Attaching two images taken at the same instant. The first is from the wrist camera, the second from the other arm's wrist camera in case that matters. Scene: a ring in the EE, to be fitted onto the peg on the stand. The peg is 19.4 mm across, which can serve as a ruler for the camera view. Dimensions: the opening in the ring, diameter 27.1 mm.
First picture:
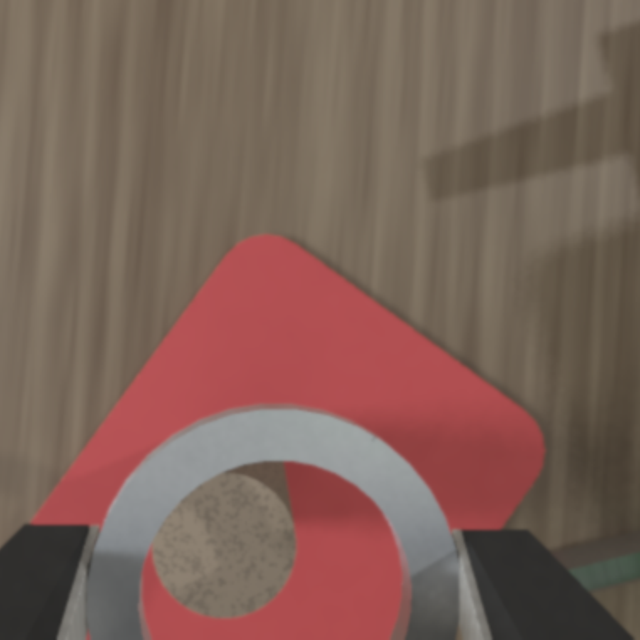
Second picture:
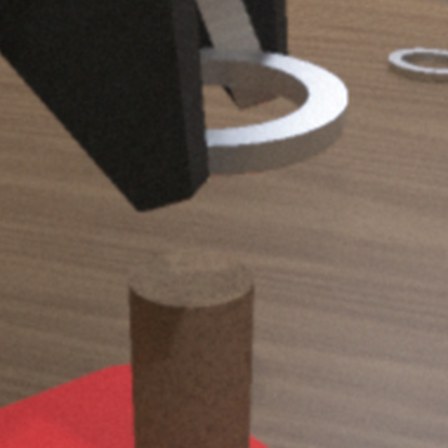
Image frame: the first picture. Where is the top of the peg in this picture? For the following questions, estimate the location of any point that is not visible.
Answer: (224, 545)
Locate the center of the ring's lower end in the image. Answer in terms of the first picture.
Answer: (273, 583)
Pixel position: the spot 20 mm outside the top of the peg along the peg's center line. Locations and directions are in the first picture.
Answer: (218, 599)
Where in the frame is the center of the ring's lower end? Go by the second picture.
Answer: (209, 119)
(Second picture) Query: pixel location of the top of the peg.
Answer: (191, 277)
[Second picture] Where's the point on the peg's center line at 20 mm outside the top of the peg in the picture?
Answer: (191, 154)
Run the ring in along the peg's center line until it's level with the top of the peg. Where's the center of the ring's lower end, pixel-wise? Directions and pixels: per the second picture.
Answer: (208, 298)
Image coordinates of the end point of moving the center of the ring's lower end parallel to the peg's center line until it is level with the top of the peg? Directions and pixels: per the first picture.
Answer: (268, 512)
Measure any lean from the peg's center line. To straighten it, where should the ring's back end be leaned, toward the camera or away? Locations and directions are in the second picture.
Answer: It should be leaned away from the camera.
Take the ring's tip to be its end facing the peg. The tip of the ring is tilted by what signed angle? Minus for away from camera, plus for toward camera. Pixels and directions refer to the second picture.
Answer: -3°
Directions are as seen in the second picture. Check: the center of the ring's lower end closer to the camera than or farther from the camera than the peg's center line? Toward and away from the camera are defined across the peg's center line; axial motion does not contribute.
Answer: closer
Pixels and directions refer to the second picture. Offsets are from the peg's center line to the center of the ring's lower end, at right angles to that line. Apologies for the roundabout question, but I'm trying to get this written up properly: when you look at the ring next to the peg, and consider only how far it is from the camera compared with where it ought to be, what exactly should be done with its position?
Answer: Move it farther from the camera
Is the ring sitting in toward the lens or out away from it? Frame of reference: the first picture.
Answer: in
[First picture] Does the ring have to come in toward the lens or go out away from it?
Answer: out
